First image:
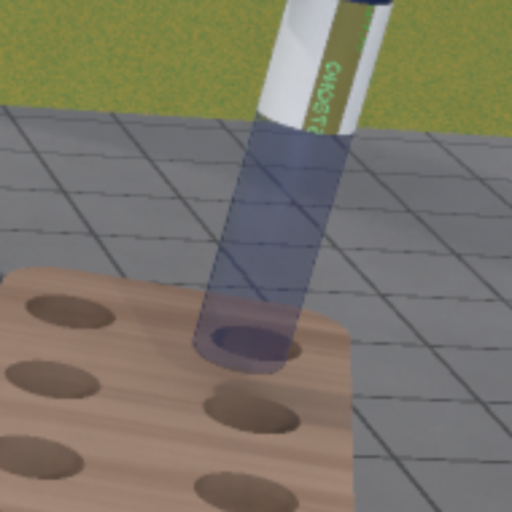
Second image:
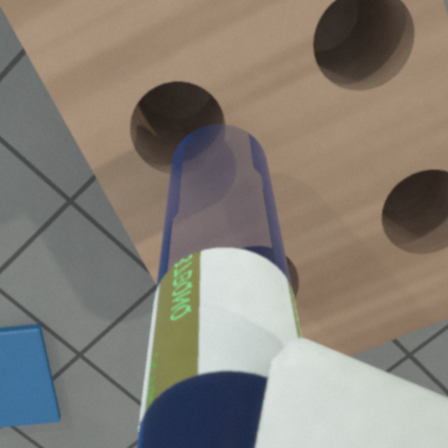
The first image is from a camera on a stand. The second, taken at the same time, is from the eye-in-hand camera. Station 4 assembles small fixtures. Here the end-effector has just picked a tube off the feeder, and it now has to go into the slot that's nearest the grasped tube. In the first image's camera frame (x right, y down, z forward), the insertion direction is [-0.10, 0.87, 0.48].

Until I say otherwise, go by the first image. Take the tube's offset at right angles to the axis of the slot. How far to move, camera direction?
7.6 mm toward the camera.

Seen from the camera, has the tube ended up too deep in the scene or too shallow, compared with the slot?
Too deep

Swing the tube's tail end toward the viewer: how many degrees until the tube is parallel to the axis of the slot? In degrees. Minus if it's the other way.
2

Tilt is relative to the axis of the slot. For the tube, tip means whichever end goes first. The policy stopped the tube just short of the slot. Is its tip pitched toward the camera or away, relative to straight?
Its tip is pitched toward the camera.

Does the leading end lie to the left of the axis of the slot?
Yes

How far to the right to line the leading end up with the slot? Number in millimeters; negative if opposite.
4.7

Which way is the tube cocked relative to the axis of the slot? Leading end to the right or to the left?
Left

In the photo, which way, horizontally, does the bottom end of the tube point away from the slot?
Left
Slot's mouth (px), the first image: (251, 413)
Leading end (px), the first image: (236, 358)
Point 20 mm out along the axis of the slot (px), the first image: (274, 309)
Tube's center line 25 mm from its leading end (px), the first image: (274, 226)
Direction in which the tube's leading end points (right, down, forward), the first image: [-0.18, 0.87, 0.45]
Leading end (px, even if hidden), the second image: (219, 168)
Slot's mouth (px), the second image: (177, 129)
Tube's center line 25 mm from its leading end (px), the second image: (221, 234)
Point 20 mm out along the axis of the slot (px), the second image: (178, 163)
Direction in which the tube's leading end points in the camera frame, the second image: [0.05, -0.46, 0.89]
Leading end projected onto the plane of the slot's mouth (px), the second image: (216, 156)
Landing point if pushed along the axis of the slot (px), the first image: (229, 393)

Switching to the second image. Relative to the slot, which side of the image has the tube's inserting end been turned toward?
Right

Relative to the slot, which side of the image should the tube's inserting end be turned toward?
Left
